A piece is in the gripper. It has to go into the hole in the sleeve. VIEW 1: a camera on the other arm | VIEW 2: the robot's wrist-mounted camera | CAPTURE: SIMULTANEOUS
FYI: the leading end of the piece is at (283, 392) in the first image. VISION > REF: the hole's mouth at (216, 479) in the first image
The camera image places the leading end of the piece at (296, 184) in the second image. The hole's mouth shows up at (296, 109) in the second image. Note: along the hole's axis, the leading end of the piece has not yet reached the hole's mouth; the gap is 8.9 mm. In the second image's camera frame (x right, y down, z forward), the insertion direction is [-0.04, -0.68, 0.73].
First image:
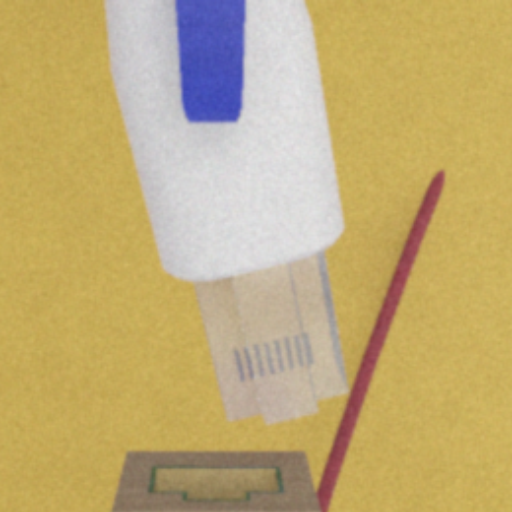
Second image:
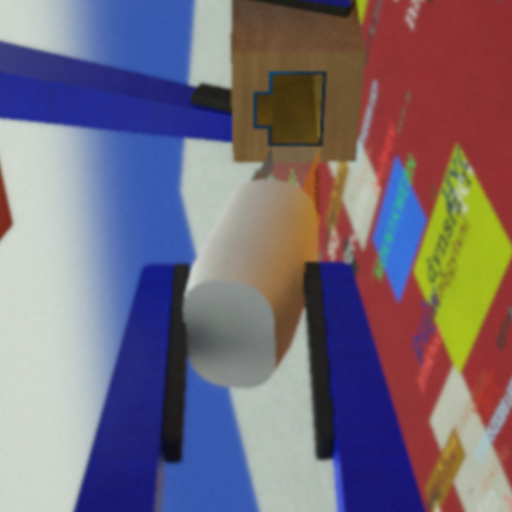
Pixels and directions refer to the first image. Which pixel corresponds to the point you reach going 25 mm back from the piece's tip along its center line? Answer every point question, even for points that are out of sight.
(228, 134)
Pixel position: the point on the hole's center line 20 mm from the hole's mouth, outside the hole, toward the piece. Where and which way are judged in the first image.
(216, 275)
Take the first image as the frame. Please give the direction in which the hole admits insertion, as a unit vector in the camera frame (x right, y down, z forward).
[-0.01, 0.94, 0.34]
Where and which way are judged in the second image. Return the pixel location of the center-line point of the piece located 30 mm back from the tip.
(247, 296)
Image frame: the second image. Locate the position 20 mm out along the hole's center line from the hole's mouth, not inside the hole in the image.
(303, 199)
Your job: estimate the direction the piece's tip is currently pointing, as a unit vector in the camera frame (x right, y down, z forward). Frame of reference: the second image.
[0.20, -0.48, 0.85]
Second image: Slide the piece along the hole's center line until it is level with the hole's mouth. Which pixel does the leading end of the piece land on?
(294, 145)
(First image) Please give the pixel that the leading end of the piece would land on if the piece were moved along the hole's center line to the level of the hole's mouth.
(281, 480)
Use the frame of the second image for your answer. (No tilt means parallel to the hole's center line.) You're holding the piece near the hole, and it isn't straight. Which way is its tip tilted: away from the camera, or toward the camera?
away
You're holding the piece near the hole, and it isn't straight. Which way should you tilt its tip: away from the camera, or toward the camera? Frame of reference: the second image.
toward
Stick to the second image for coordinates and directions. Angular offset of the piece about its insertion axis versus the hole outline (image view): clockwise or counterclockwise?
counterclockwise
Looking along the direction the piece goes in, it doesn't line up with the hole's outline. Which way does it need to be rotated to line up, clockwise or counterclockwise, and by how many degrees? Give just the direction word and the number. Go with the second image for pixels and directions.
clockwise 4.1
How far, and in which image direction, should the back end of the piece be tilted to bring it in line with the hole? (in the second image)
12.7° to the right
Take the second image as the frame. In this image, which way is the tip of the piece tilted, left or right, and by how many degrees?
Right, 12.7 degrees
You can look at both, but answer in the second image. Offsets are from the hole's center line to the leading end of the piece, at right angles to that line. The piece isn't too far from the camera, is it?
Yes, it is.
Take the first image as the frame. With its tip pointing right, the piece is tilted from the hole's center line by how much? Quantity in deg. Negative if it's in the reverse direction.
12.1
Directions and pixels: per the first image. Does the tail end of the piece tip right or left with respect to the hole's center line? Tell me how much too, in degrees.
Left, 12.1°
